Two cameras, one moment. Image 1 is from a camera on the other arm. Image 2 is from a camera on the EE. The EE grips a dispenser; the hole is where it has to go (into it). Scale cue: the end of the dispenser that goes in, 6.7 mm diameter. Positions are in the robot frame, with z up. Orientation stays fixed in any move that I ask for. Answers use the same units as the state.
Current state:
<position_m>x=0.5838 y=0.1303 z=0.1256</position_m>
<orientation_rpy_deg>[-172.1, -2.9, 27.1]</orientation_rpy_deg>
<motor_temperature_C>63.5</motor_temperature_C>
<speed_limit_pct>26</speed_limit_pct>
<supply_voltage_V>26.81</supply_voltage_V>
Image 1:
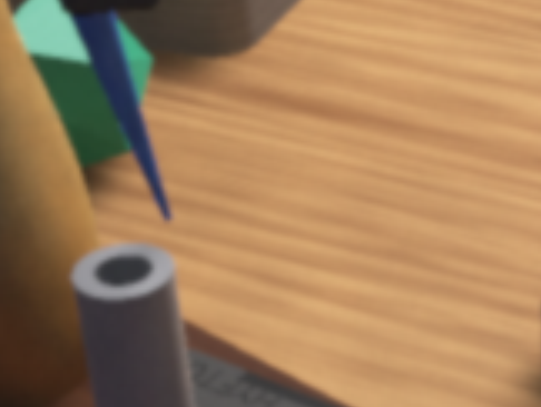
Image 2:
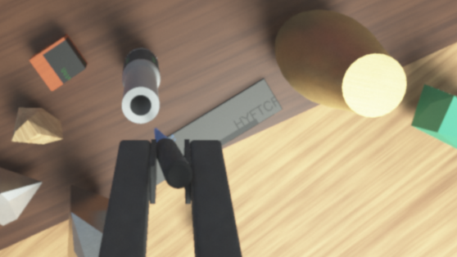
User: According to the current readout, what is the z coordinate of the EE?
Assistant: 0.1256 m
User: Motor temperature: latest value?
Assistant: 63.5 C
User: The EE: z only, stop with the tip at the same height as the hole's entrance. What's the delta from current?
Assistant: x=0.0000 y=0.0000 z=-0.0033
